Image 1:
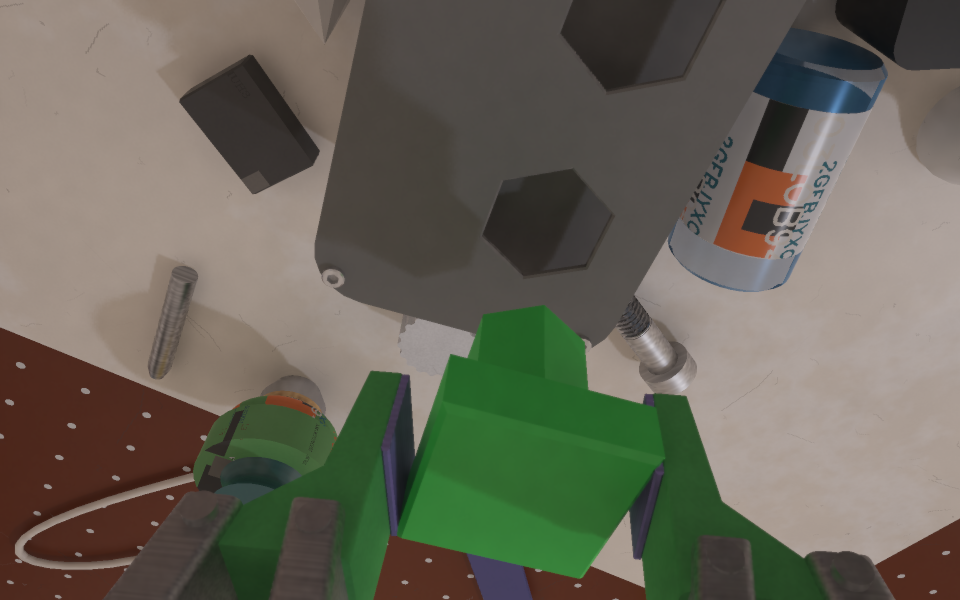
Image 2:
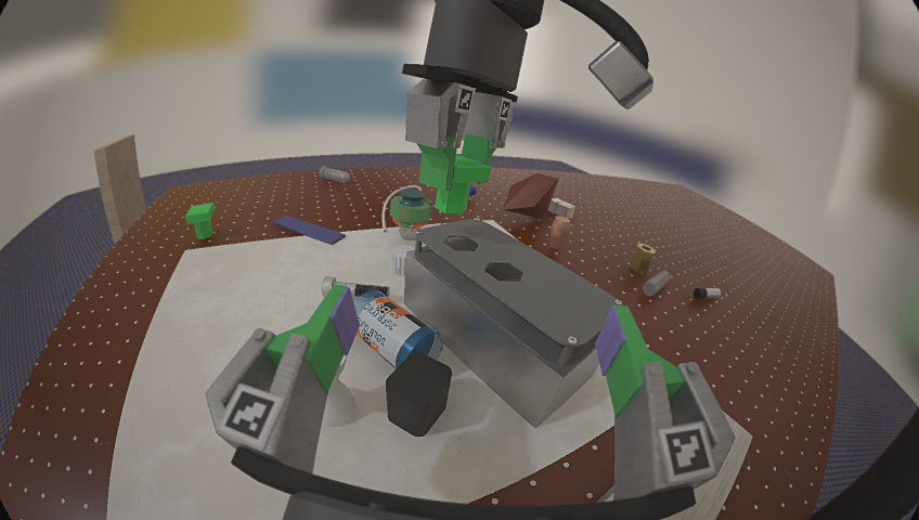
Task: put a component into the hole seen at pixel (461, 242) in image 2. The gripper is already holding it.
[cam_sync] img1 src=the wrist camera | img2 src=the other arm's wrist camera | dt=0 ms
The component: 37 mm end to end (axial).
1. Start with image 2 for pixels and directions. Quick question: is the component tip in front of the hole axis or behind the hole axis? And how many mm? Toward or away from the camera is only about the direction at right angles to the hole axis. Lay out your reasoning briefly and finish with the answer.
Image 2: tip at (450, 209), hole at (461, 242)
Image 1: tip at (524, 346), hole at (546, 226)
Let g be the gap along the axis, d the offset away from image 2's camera, and s the offset to the right in image 2
s ≈ -11.4 mm
In image 2 it looks 22.6 mm out along the axis: 0.9 g + 0.44 d + 0.01 s = 22.6
In image 1 it looks -6.1 mm across the axis (right is positive): -0.93 d - 0.38 s = -6.1
Solving: g = 19.8 mm, d = 11.2 mm
Answer: behind, 11.2 mm
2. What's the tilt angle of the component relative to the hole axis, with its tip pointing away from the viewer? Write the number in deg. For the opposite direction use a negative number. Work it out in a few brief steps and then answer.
If it were straight, the component would be seen about 69° from end-on
It's seen about 71° from end-on
Its rear end leans 71 - 69 = 2° away from the viewer, so its tip points toward the viewer
Answer: -2
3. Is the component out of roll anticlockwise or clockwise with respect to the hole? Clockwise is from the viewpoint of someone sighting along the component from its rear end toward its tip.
anticlockwise
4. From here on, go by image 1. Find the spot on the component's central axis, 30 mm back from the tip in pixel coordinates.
(521, 467)
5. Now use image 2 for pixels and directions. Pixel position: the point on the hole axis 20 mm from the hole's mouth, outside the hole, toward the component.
(465, 217)
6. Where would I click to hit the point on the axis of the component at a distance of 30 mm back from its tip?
(457, 170)
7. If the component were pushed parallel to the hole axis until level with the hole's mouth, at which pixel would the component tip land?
(447, 234)
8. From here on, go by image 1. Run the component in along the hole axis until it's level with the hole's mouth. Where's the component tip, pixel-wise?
(523, 286)
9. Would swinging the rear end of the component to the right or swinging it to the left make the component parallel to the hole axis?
right
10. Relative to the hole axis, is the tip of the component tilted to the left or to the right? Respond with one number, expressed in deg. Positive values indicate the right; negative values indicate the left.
2
